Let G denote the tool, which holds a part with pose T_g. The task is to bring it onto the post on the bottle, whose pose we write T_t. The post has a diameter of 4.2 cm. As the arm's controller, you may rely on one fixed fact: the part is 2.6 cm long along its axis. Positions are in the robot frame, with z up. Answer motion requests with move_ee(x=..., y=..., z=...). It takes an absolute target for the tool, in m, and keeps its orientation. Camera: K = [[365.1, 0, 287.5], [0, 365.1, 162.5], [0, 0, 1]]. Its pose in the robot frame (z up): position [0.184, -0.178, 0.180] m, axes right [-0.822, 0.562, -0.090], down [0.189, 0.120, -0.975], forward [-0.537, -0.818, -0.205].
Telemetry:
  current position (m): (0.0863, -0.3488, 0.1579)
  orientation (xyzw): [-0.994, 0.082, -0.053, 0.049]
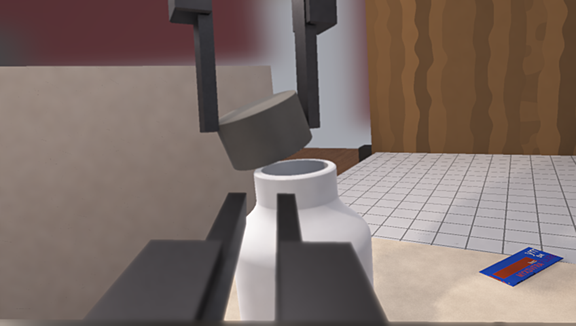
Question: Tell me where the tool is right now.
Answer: (0.0863, -0.3488, 0.1579)

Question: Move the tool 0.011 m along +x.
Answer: move_ee(x=0.0973, y=-0.3488, z=0.1579)
